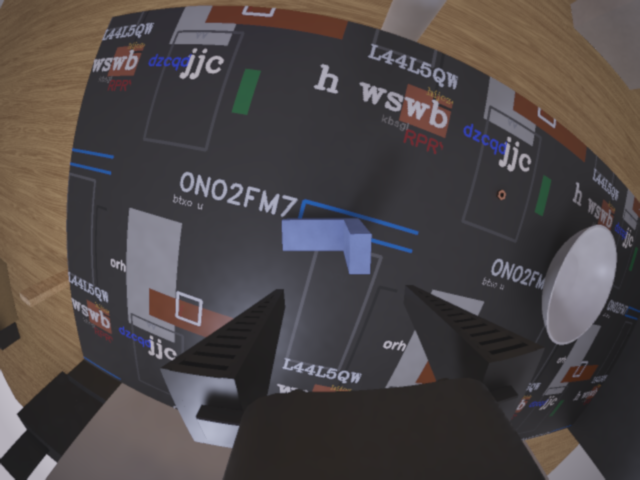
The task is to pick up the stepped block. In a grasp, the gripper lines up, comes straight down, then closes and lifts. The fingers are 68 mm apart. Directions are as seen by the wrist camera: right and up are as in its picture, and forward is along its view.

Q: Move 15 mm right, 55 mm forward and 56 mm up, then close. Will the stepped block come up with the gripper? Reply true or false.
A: false

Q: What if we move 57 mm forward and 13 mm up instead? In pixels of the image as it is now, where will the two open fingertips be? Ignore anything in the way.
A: [294, 265] and [382, 263]

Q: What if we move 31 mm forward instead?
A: [290, 288] and [390, 285]

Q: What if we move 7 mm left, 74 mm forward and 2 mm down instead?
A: [287, 281] and [368, 279]

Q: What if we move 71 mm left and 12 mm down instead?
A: [175, 311] and [280, 316]
